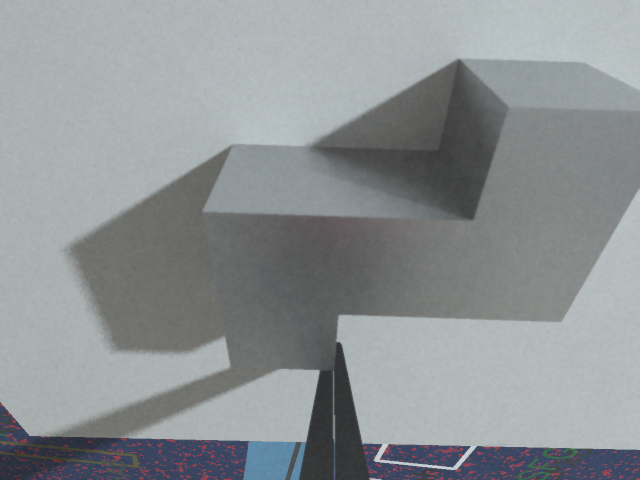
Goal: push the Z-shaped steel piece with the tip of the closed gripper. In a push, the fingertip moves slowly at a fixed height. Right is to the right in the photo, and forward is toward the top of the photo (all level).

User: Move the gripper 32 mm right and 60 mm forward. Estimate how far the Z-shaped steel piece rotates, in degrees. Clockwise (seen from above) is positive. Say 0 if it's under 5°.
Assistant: -22

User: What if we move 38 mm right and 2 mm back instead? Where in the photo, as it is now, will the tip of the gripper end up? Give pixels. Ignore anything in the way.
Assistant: (442, 353)

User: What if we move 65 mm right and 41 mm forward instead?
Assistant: (569, 258)

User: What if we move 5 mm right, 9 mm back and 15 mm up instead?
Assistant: (346, 401)
